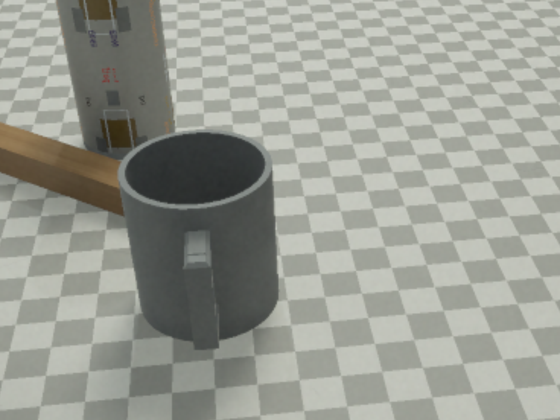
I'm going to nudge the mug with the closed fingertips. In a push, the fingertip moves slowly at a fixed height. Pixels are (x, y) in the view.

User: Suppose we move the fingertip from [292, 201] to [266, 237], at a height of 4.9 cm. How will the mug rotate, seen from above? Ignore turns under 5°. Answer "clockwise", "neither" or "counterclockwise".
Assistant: clockwise

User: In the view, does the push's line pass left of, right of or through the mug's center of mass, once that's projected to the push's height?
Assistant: Right of it

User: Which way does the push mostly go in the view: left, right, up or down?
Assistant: down
